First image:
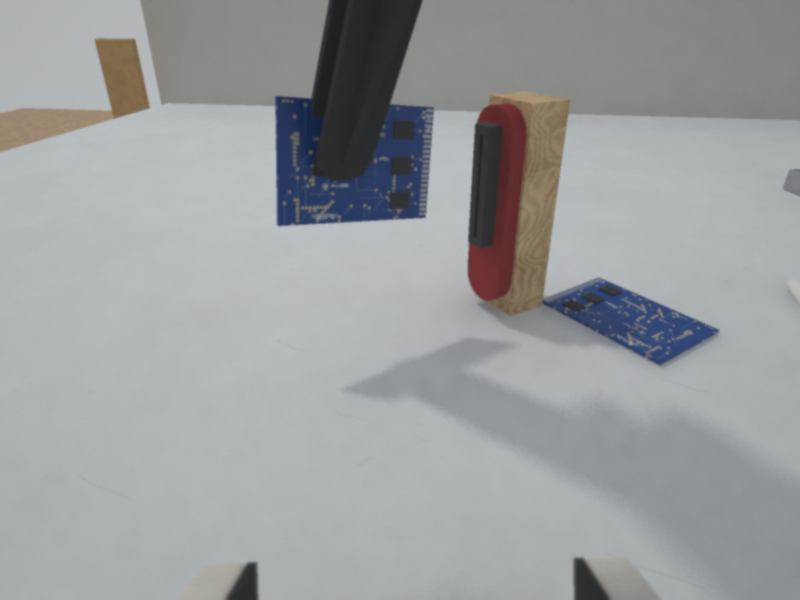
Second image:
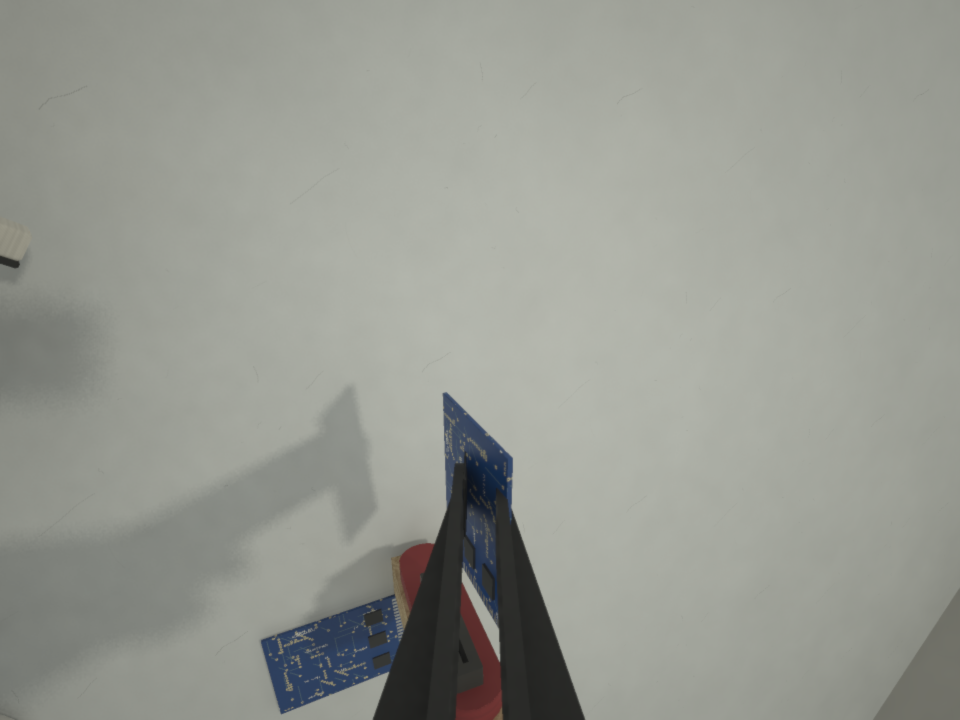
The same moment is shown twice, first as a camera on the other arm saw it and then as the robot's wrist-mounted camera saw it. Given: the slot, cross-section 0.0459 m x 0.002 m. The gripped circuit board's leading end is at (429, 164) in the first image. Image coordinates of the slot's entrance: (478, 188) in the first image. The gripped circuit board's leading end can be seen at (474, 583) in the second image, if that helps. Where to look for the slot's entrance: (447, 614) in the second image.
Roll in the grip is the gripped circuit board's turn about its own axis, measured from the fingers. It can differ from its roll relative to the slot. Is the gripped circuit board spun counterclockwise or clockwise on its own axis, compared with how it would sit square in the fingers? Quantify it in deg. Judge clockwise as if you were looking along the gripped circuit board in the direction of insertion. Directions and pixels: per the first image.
Counterclockwise, 27°
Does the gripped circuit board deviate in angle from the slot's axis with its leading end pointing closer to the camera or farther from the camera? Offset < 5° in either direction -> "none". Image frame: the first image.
none
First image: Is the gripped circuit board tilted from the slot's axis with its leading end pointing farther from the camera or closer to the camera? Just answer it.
Farther
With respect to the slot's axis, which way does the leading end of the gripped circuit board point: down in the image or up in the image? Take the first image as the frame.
Down
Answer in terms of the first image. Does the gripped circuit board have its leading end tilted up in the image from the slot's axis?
No
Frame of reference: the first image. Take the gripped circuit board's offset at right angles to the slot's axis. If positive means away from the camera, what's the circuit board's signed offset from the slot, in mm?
+3.4 mm
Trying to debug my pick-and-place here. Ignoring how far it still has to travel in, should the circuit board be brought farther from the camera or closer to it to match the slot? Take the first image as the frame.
Closer
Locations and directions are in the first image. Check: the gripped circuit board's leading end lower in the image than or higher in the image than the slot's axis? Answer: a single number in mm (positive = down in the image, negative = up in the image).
-13.7
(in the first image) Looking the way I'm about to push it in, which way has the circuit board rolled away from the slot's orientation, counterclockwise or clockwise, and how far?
Counterclockwise, 6°.
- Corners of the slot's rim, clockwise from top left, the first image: (480, 134), (483, 135), (476, 238), (473, 236)
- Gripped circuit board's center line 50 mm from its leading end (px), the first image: (319, 163)
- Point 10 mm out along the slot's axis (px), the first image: (459, 192)
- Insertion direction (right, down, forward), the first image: [0.86, -0.24, 0.44]
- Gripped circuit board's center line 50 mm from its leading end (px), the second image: (473, 466)
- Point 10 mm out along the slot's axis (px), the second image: (446, 592)
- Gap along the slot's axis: 20.8 mm
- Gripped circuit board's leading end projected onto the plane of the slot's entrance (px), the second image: (476, 631)
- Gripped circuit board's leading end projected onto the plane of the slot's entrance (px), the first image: (469, 157)
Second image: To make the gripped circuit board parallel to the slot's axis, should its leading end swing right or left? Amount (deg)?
Right, 1°
